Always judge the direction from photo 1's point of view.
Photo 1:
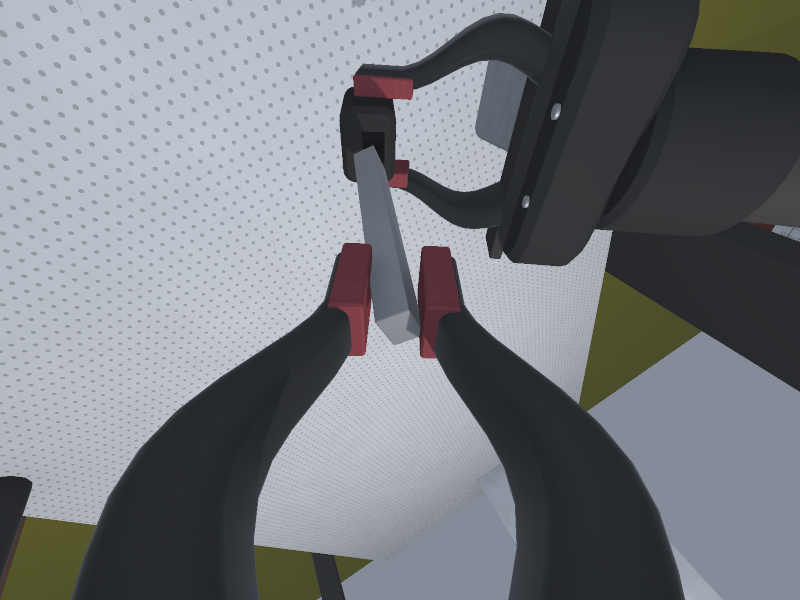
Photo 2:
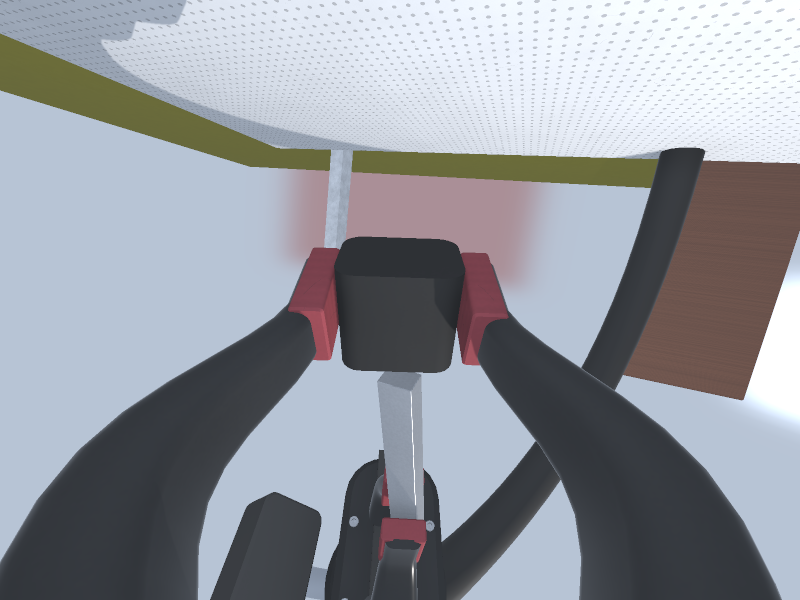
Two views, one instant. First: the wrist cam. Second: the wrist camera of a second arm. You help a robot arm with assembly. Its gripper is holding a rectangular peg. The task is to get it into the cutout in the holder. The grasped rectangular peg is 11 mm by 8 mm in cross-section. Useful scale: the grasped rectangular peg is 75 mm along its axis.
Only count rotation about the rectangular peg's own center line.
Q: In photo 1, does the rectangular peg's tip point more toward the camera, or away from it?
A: Away

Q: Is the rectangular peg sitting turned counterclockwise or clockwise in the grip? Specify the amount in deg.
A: 23.7 degrees counterclockwise

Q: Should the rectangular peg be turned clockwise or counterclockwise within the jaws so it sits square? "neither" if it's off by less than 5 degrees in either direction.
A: Clockwise
